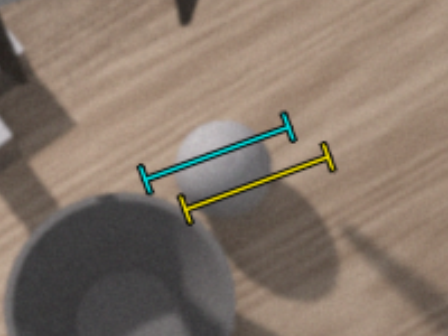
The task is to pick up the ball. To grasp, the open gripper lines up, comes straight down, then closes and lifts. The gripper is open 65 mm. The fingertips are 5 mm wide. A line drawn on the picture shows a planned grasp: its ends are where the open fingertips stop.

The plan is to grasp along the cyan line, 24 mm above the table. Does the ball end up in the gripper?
Yes
